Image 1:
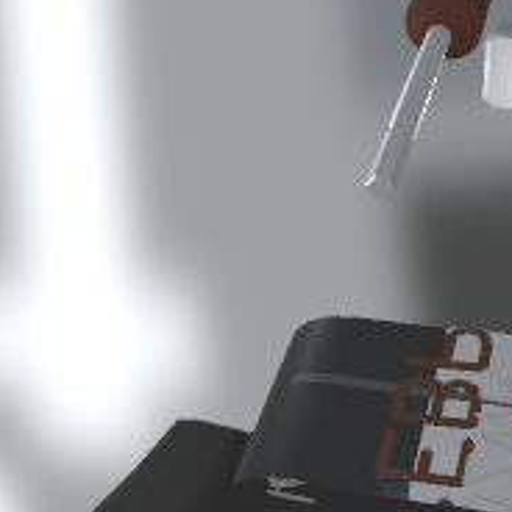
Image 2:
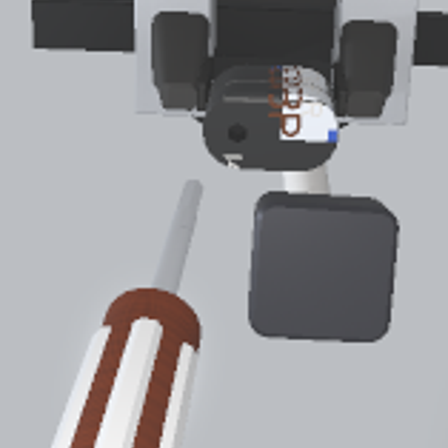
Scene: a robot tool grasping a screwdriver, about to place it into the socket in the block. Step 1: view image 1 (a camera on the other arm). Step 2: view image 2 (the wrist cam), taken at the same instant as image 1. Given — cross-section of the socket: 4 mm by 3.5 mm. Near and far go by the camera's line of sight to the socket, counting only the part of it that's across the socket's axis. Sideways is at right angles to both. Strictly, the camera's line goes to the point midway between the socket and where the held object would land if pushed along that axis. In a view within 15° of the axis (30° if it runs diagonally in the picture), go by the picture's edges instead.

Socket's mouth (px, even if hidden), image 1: (364, 371)
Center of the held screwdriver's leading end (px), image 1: (379, 189)
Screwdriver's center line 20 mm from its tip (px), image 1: (416, 92)
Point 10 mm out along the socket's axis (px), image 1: (391, 289)
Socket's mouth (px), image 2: (237, 133)
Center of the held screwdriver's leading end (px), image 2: (193, 188)
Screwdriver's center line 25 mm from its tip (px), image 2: (169, 270)
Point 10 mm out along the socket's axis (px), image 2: (234, 155)
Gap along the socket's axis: 26 mm
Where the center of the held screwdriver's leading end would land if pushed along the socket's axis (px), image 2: (206, 124)
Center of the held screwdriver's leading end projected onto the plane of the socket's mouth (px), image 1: (306, 371)

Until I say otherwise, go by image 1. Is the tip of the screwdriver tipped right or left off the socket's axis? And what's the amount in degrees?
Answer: 2° right

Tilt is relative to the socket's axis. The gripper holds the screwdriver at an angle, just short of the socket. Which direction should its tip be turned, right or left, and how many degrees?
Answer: Left, 2 degrees

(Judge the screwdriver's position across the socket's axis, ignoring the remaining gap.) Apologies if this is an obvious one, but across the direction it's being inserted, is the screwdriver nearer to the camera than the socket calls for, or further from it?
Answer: further

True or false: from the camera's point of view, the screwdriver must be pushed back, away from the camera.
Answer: False

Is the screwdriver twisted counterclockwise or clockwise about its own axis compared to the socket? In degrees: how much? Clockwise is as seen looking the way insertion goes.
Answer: Can't tell exactly from this view: probably between 40° clockwise and 10° clockwise. I'd look again from closer, or from another side.

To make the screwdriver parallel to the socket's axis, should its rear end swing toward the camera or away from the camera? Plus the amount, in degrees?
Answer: 2° toward

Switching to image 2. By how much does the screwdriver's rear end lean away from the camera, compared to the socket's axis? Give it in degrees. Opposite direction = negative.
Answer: -1
